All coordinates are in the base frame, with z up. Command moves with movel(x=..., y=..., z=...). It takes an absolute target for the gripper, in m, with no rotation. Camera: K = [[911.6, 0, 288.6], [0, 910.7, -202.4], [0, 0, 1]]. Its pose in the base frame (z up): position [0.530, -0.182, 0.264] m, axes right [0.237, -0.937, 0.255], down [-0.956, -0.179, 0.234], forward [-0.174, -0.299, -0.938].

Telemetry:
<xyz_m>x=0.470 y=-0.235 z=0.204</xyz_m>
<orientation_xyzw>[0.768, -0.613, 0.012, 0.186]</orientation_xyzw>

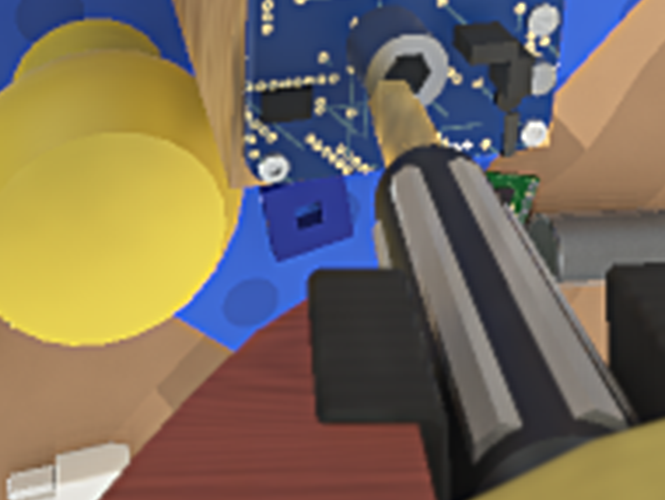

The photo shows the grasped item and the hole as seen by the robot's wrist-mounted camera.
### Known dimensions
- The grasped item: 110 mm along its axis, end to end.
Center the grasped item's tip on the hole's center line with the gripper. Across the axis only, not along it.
movel(x=0.474, y=-0.238, z=0.204)
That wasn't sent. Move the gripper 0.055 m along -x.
movel(x=0.415, y=-0.235, z=0.204)
